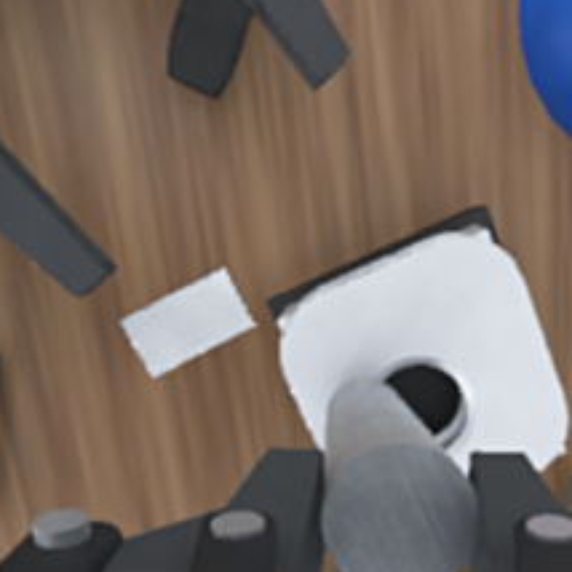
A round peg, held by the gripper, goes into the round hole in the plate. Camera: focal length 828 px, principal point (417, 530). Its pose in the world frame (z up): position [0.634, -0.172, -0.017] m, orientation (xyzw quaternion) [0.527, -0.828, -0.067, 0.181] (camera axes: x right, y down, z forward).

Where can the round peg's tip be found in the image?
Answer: (365, 417)
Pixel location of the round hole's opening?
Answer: (419, 413)
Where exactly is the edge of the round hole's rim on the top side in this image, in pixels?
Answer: (419, 364)
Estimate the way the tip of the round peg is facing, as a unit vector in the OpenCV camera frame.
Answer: [-0.10, -0.25, 0.96]
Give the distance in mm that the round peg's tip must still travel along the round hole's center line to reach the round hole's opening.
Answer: Can't tell exactly when looking along the axis: about 1 to 20 mm. A look from the side would help.
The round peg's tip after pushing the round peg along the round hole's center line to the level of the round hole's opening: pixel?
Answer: (365, 413)
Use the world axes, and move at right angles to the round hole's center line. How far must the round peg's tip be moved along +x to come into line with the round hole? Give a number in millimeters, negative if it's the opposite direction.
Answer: -5
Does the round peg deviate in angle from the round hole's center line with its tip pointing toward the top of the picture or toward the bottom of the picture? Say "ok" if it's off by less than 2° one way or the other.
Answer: down
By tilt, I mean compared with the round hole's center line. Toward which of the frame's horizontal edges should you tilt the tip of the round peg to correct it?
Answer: Toward the top edge
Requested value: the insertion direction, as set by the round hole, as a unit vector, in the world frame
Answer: [0.00, -0.20, -0.98]
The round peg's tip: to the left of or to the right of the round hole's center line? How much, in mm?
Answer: left, 12 mm
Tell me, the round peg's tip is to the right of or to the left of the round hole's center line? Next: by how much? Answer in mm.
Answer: left, 12 mm
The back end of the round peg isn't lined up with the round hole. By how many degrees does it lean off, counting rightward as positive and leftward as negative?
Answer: +3°
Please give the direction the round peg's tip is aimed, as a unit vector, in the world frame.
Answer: [-0.11, -0.09, -0.99]
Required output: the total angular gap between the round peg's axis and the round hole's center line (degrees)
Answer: 9°
